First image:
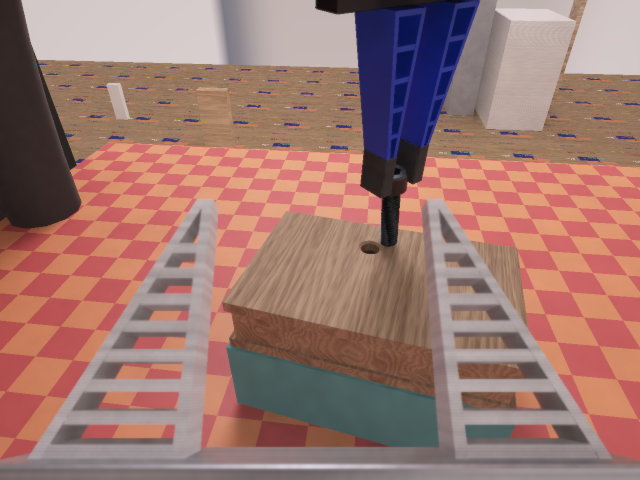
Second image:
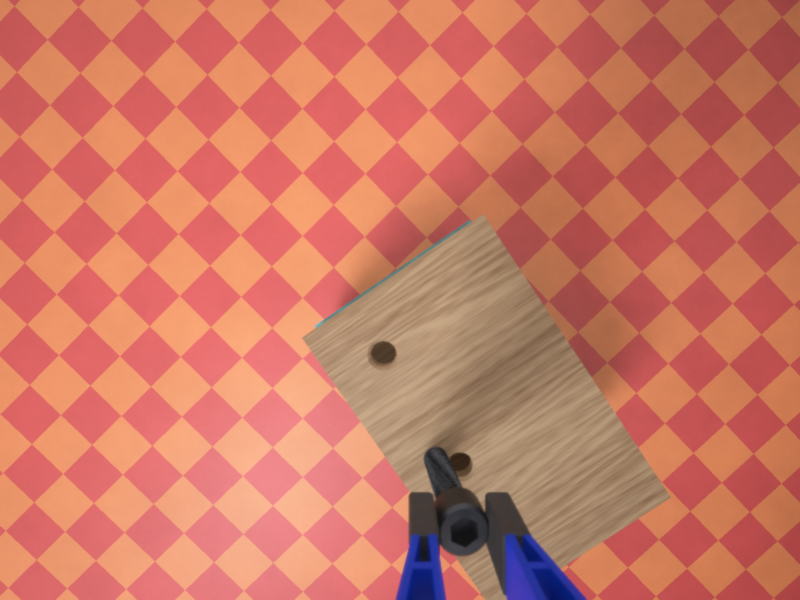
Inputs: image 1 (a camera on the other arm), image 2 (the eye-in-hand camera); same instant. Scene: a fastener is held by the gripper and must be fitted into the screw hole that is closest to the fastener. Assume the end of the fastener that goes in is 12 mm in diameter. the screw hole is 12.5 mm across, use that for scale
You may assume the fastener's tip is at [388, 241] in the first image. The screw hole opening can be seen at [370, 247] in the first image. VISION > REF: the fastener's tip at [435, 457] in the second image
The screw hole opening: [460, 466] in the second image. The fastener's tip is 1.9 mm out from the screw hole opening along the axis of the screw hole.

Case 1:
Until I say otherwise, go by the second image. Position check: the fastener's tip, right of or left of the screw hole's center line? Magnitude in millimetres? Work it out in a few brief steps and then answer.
Tip at [435, 457], screw hole at [460, 466]
Gap along the axis ≈ 1.9 mm
Pushed straight in, it lands at [435, 456]
Its miss has a component of 22.3 px left
Scale that way ≈ 2.06 px/mm
Offset = 22.3 / 2.06 = 10.8 mm
Final answer: Left, 10.8 mm
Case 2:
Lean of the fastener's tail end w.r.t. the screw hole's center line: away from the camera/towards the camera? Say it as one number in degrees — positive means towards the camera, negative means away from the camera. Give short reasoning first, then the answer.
Tip at [435, 457]
50 mm back along its center line: [460, 522]
If it were straight, that would be at [447, 526]
The difference has a component of 0.0 px towards the camera
At about 2.76 px/mm, that's 0.0 / 2.76 = 0.0 mm
Its tail end leans asin(0.0 / 50) = 0° that way
Final answer: 0
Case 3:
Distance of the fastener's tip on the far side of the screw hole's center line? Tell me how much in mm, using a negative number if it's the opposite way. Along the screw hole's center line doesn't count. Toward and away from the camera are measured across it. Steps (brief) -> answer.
The second image: tip at [435, 457], screw hole at [460, 466]
The first image: tip at [388, 241], screw hole at [370, 247]
Let g be the gap along the axis, d the offset away from the second image's camera, and s the offset to the right in the second image
s ≈ -10.9 mm
In the second image it looks -6.5 mm out along the axis: 0.47 g + 0.88 d + 0.05 s = -6.5
In the first image it looks 4.9 mm out along the axis: 0.81 g + 0.29 d - 0.52 s = 4.9
Solving: g = 1.8 mm, d = -7.7 mm
Final answer: -7.7
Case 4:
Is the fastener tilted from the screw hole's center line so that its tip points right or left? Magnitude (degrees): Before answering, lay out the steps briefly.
Tip at [435, 457]
50 mm back along its center line: [460, 522]
If it were straight, that would be at [447, 526]
The difference has a component of 13.5 px right
At about 2.85 px/mm, that's 13.5 / 2.85 = 4.7 mm
Its tail end leans asin(4.7 / 50) = 5° that way, so its tip points left
Final answer: Left, 5 degrees
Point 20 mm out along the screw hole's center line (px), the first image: [372, 222]
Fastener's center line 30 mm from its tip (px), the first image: [390, 205]
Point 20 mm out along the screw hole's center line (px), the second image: [467, 489]
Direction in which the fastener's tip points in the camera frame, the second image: [-0.09, -0.03, 1.00]
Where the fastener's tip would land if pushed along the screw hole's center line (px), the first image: [388, 243]
